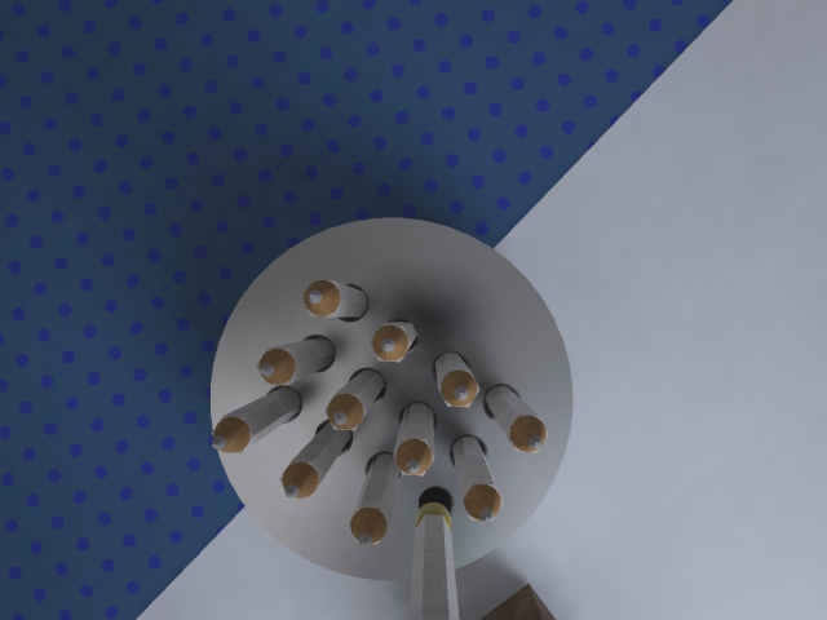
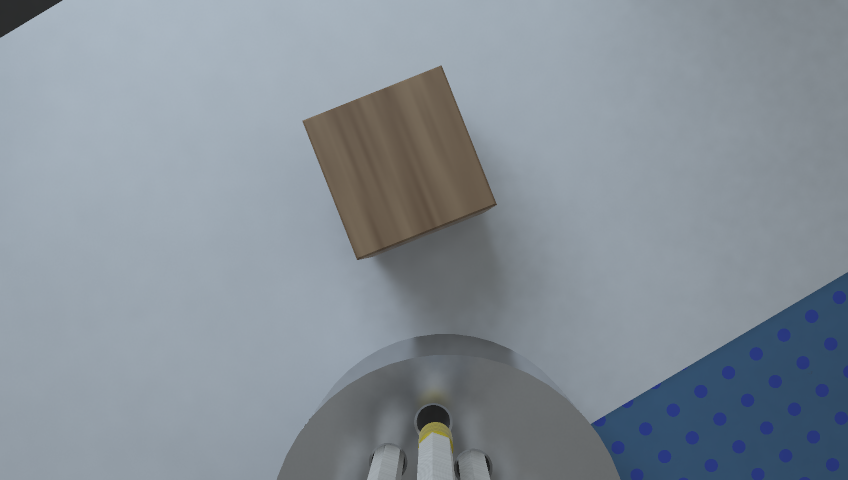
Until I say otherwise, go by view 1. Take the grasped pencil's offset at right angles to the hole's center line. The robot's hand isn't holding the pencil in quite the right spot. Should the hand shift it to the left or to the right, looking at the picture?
It should shift it to the right.
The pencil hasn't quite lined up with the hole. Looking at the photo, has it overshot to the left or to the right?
It has overshot to the left.
